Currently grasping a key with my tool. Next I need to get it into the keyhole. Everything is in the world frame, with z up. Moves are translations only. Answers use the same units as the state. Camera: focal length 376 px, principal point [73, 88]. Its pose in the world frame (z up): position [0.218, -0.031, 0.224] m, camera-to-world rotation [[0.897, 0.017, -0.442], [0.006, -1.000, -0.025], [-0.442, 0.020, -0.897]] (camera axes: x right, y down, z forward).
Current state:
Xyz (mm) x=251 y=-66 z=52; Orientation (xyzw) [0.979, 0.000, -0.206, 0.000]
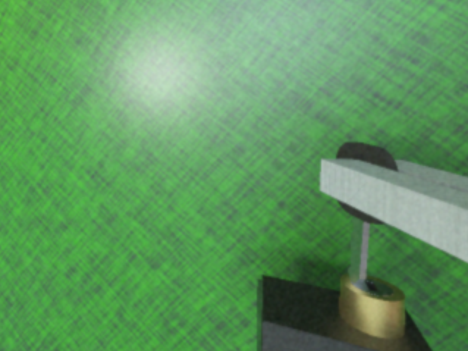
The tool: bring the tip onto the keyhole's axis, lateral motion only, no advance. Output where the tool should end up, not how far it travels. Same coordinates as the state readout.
x=256 y=-66 z=52
